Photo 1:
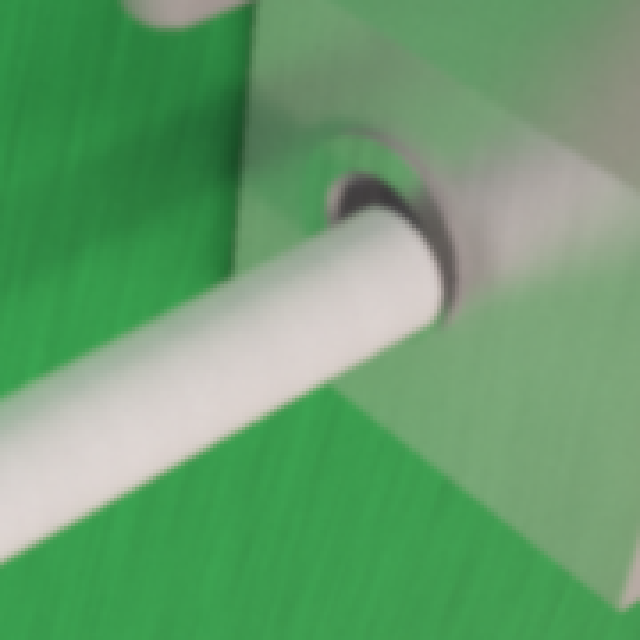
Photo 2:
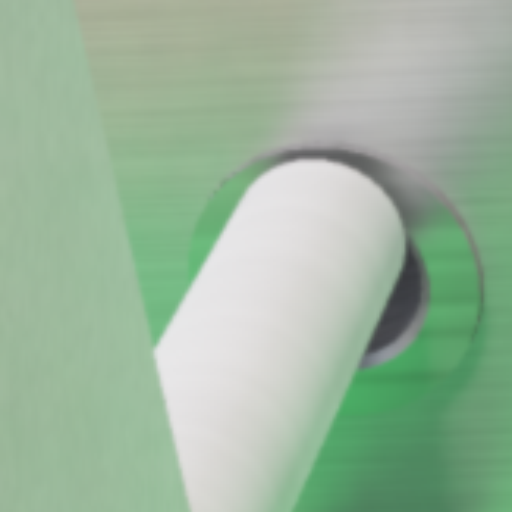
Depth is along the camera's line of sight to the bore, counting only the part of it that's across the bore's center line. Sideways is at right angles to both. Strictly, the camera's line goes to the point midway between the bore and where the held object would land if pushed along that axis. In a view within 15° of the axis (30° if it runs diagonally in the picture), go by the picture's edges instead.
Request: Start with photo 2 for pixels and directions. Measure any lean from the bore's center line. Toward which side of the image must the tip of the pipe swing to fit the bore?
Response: Right
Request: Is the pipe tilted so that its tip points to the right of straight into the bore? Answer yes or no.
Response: no
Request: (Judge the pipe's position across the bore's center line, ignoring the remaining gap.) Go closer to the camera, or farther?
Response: Farther.
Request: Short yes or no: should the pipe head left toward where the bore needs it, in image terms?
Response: No
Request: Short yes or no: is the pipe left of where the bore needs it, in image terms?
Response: Yes
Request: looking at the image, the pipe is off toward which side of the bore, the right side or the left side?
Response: the left side
